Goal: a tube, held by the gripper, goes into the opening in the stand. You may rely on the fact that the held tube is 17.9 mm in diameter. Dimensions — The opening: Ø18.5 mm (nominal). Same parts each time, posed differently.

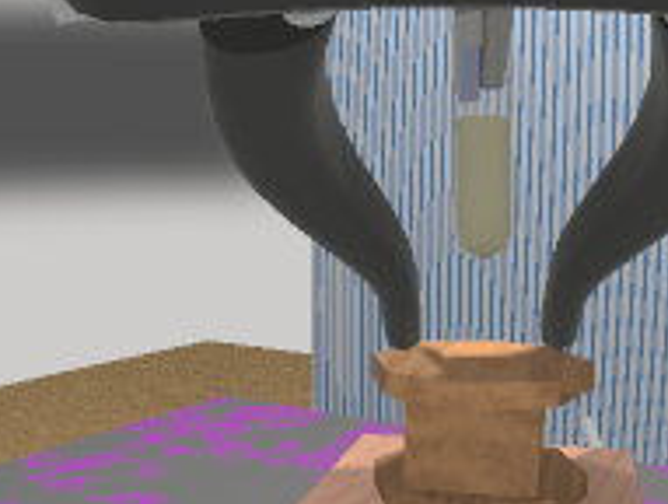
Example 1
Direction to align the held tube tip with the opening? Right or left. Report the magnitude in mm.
Right, 3.3 mm
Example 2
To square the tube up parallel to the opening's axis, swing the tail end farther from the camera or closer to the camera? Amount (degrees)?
Closer, 9°
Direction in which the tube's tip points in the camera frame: [0.01, 1.00, 0.02]
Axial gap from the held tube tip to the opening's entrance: 26.9 mm

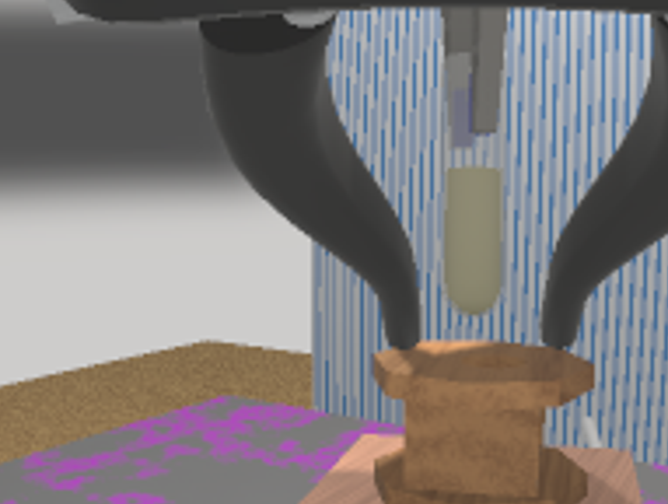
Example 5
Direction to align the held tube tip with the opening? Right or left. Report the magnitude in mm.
Right, 5.7 mm
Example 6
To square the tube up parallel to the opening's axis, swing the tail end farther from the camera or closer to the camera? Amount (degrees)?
Closer, 5°
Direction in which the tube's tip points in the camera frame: [-0.01, 1.00, 0.09]
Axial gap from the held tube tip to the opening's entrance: 12.1 mm

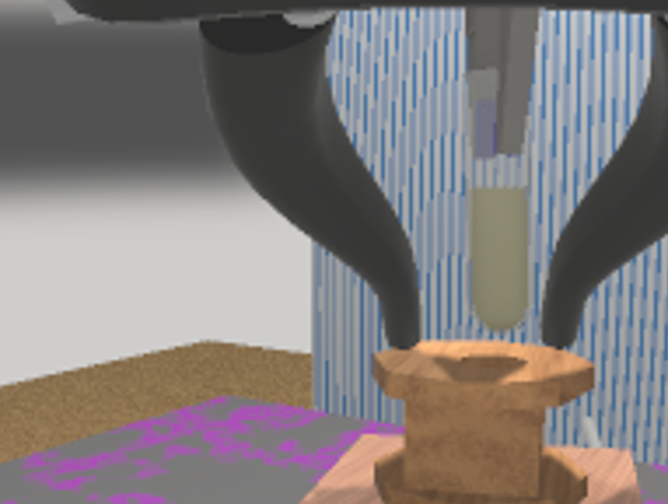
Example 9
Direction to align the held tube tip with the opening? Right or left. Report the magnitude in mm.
Left, 1.9 mm
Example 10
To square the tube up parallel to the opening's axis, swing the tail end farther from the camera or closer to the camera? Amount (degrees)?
0°
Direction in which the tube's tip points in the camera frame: [0.02, 0.99, 0.17]
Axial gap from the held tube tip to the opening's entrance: 7.6 mm

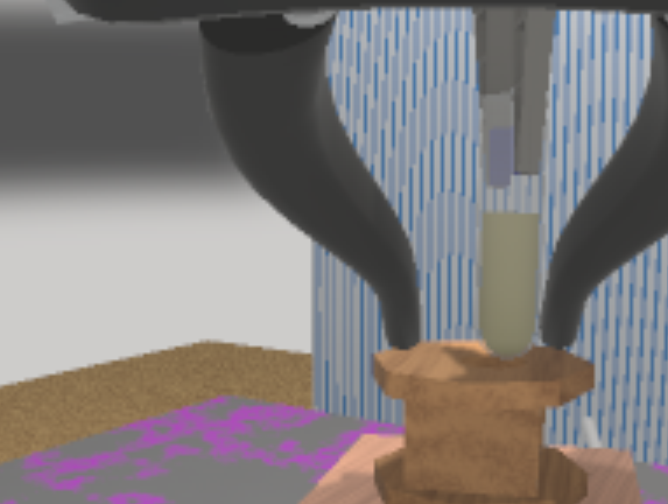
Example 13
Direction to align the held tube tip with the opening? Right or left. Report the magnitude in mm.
Left, 3.4 mm
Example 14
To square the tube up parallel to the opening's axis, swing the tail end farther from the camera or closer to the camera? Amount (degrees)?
0°
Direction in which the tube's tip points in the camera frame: [-0.03, 0.98, 0.18]
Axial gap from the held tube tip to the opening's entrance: 1.1 mm

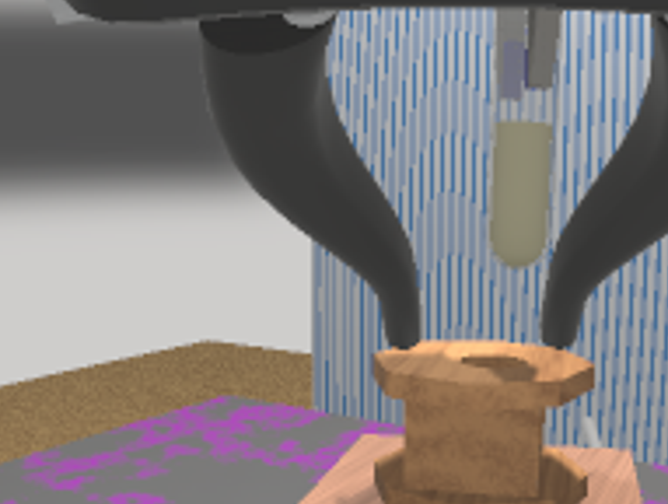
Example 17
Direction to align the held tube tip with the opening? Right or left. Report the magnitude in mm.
Left, 5.4 mm
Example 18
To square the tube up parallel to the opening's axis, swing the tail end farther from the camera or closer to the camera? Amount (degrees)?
0°
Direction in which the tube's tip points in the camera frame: [-0.05, 0.98, 0.17]
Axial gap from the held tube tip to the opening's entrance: 24.8 mm

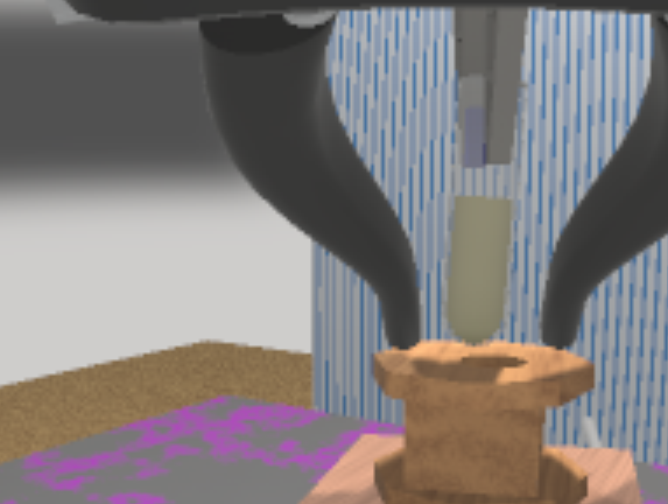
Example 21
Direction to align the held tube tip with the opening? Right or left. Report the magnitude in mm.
Right, 5.7 mm
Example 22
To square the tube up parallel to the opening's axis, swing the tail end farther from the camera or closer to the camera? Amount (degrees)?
Closer, 1°
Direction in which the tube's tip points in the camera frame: [-0.08, 0.98, 0.15]
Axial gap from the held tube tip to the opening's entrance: 4.8 mm

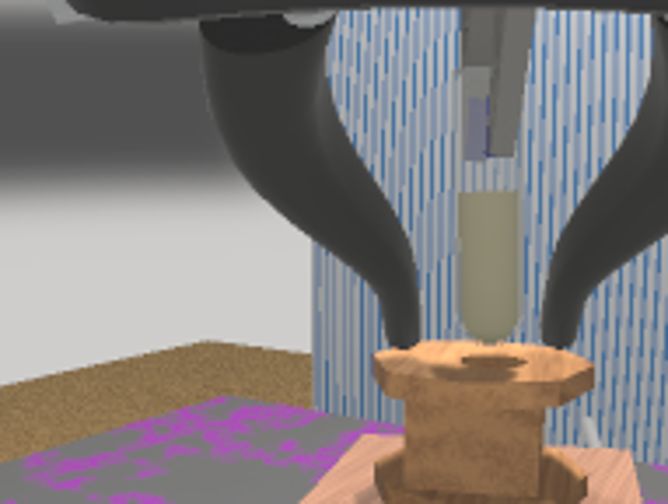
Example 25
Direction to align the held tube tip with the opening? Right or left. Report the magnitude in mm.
Right, 0.9 mm
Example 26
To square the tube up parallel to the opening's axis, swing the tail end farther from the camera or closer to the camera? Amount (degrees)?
0°
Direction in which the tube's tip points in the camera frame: [0.01, 0.98, 0.18]
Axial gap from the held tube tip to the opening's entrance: 6.2 mm

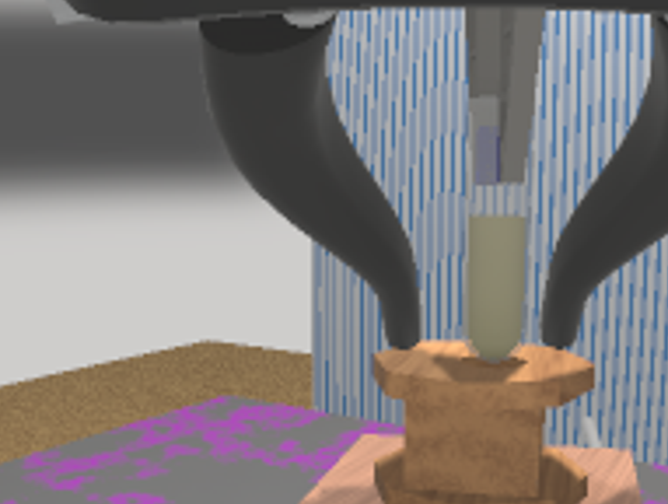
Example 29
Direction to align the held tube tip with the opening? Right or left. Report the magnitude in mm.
0.0 mm
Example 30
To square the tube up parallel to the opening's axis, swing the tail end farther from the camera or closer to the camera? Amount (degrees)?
0°
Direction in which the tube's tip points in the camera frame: [-0.03, 0.98, 0.18]
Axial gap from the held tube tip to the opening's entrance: 0.1 mm
